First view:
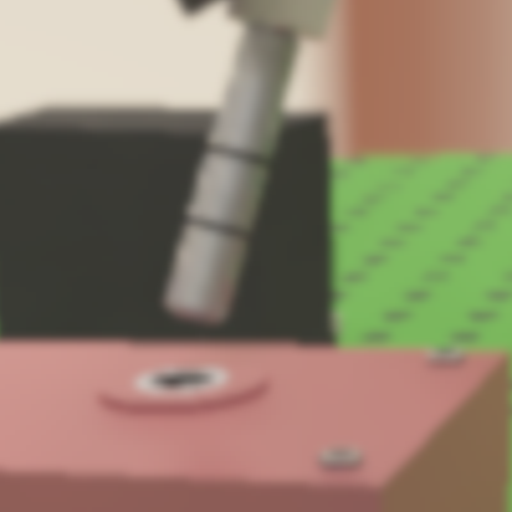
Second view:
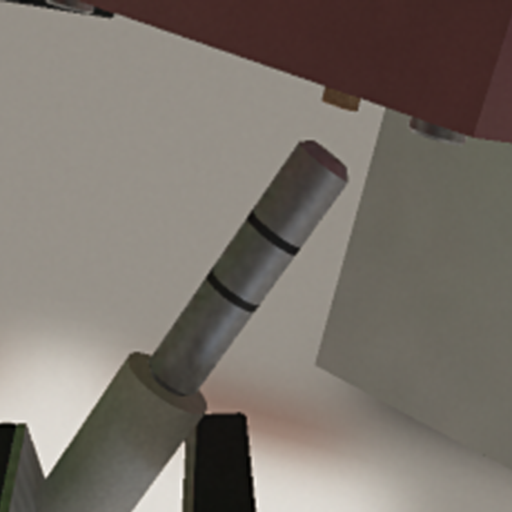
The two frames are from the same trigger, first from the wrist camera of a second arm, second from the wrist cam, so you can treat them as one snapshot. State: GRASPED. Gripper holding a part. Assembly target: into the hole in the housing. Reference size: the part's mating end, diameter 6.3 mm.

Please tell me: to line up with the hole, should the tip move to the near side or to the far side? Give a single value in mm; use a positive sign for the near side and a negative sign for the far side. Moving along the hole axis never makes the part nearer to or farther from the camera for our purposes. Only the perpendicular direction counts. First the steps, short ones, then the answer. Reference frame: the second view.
The second view: tip at [329, 154], hole at [355, 83]
The first view: tip at [193, 317], hole at [181, 380]
Let g be the gap along the axis, d the offset away from the second view's camera, and s the offset to the right in the second view
s ≈ -0.8 mm
In the second view it looks 6.9 mm out along the axis: 1.0 g - 0.06 d = 6.9
In the first view it looks 1.6 mm across the axis (right is positive): -0.57 d - 0.82 s = 1.6
Solving: g = 6.8 mm, d = -1.7 mm
Answer: -1.7
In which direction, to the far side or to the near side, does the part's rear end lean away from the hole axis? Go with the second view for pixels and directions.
Near side
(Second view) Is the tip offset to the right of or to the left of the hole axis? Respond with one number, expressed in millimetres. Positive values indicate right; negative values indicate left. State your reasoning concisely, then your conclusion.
Tip at [329, 154], hole at [355, 83]
Gap along the axis ≈ 6.8 mm
Pushed straight in, it lands at [347, 82]
Its miss has a component of 8.2 px left
Scale that way ≈ 10.23 px/mm
Offset = 8.2 / 10.23 = 0.8 mm
Answer: -0.8
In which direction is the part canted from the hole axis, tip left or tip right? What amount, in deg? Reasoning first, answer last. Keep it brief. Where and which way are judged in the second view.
Tip at [329, 154]
30 mm back along its center line: [168, 382]
If it were straight, that would be at [260, 422]
The difference has a component of 98.9 px left
At about 8.87 px/mm, that's 98.9 / 8.87 = 11.1 mm
Its rear end leans asin(11.1 / 30) = 22° that way, so its tip points right
Answer: Right, 22°
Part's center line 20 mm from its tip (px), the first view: [246, 126]
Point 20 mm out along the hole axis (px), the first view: [171, 190]
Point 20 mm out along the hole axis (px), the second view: [305, 279]
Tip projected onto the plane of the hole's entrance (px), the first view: [196, 380]
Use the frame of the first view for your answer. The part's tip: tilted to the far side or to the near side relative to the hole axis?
Near side
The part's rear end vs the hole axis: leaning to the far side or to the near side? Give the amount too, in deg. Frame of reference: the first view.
Far side, 12°
